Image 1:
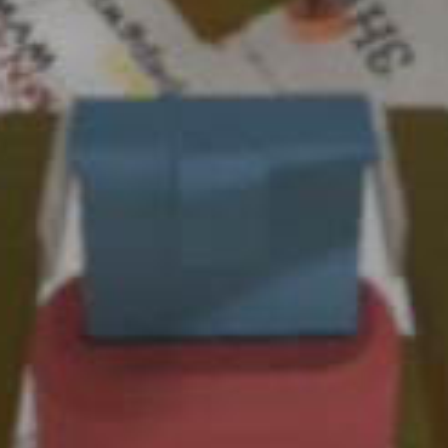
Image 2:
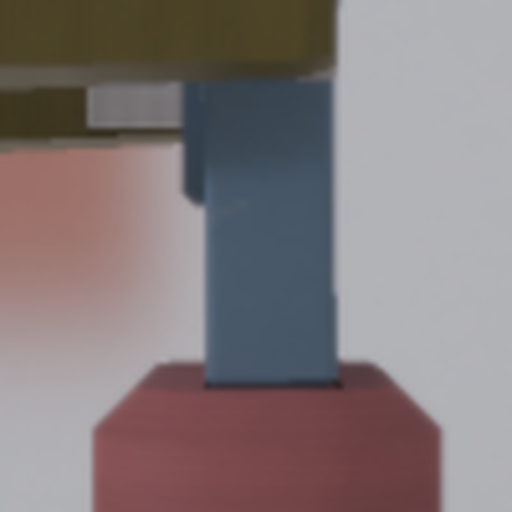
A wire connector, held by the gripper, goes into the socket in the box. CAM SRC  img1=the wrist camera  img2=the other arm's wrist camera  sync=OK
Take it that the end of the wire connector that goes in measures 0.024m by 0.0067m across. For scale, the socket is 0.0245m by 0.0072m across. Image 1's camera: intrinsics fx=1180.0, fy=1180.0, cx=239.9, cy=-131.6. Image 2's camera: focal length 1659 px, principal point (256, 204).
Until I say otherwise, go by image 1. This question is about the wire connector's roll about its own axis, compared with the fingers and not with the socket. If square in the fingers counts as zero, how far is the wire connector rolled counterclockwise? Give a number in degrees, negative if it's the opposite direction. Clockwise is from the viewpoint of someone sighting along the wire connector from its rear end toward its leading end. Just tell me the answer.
1
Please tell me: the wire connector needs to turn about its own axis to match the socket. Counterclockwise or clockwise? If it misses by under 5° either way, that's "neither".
neither
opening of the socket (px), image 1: (218, 310)
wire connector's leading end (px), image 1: (220, 309)
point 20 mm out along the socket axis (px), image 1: (219, 133)
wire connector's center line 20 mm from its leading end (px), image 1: (222, 132)
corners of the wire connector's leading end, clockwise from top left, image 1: (91, 285), (346, 279), (355, 335), (86, 341)
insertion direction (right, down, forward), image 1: [-0.01, 0.91, 0.42]
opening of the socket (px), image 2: (272, 373)
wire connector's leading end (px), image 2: (270, 370)
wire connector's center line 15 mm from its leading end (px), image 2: (268, 110)
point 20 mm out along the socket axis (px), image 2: (270, 27)
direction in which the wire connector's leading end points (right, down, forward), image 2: [0.01, 1.00, -0.04]
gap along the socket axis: 0 mm
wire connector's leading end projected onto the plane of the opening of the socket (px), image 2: (270, 373)
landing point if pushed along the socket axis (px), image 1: (220, 311)
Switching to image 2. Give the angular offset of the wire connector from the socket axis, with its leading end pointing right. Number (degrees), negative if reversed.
0
